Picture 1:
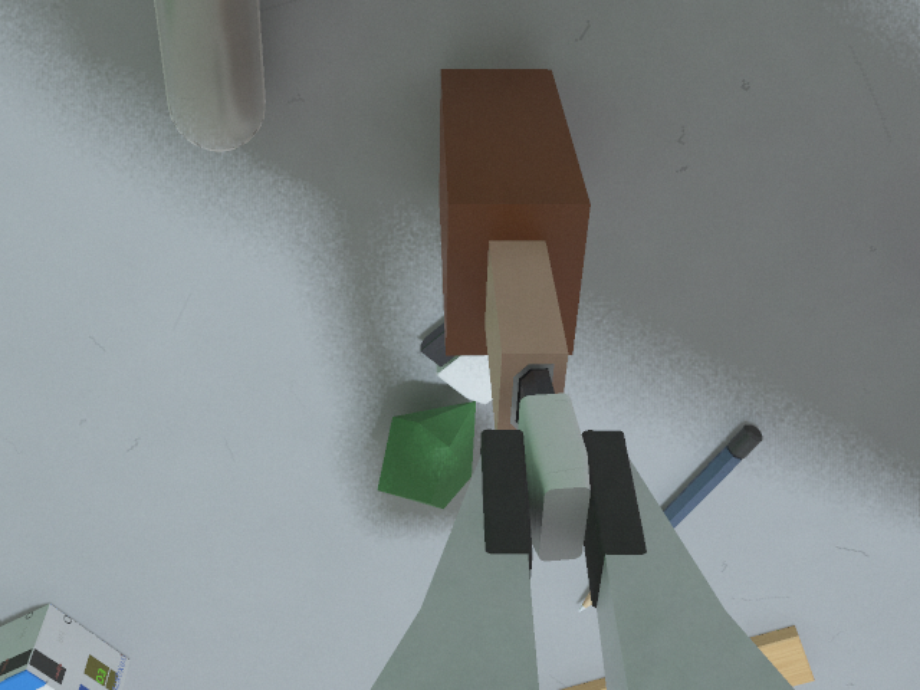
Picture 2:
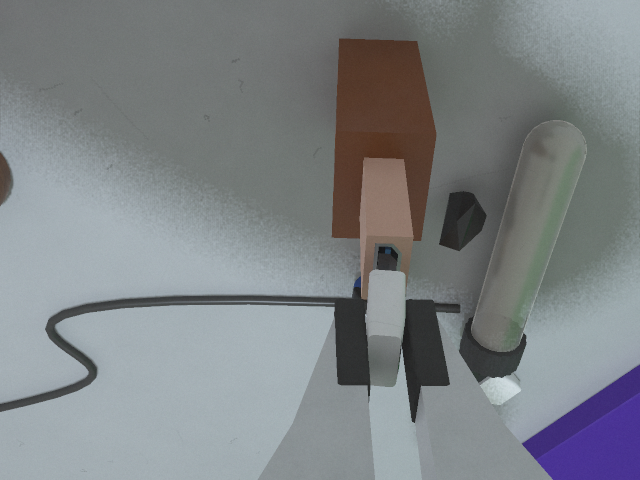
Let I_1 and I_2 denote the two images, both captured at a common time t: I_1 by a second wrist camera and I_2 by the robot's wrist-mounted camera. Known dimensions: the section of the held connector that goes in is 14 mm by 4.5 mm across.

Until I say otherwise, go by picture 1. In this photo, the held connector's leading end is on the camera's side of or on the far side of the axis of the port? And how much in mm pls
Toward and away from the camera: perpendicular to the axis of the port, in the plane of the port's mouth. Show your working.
Picture 1: tip at (532, 400), port at (531, 400)
Picture 2: tip at (386, 275), port at (386, 269)
Let g be the gap along the axis, d the offset away from picture 1's camera, and s the offset to the right in picture 1
s ≈ 0.2 mm
In picture 1 it looks 0.1 mm out along the axis: 0.66 g + 0.75 d = 0.1
In picture 2 it looks 1.4 mm out along the axis: 0.65 g - 0.76 d + 0.03 s = 1.4
Solving: g = 1.1 mm, d = -0.9 mm
Answer: camera's side, 0.9 mm
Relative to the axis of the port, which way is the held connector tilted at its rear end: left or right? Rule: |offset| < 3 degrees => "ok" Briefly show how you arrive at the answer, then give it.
Tip at (532, 400)
20 mm back along its center line: (553, 484)
If it were straight, that would be at (544, 485)
The difference has a component of 8.8 px right
At about 6.43 px/mm, that's 8.8 / 6.43 = 1.4 mm
Its rear end leans asin(1.4 / 20) = 4° that way, so its tip points left
Answer: right
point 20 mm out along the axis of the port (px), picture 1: (543, 484)
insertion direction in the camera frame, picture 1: [-0.04, -0.61, 0.79]
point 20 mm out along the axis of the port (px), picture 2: (390, 327)
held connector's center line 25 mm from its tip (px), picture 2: (383, 350)
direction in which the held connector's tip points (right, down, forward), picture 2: [0.10, -0.61, 0.78]
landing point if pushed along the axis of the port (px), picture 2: (385, 272)
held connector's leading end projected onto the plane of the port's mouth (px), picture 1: (531, 396)
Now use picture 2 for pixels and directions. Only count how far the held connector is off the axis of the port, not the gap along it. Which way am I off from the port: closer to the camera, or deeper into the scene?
Deeper into the scene.
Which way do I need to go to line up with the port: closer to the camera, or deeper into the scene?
Closer to the camera.
